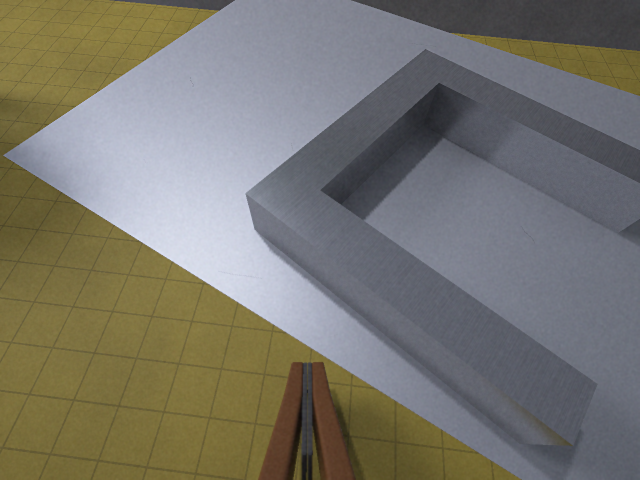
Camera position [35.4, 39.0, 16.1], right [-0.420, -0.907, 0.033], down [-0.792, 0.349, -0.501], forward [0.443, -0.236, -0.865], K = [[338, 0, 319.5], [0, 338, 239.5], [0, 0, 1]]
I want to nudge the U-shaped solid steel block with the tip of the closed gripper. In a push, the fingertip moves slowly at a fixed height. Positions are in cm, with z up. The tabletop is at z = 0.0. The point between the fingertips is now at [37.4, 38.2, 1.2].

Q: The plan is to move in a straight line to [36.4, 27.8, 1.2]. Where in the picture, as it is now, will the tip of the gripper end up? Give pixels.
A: [517, 298]

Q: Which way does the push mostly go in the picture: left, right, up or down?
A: right

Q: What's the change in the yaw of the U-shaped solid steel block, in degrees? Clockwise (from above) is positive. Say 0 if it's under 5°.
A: -24

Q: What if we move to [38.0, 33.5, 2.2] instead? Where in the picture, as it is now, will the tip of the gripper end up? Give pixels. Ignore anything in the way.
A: [401, 311]

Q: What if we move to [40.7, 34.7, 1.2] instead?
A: [345, 277]
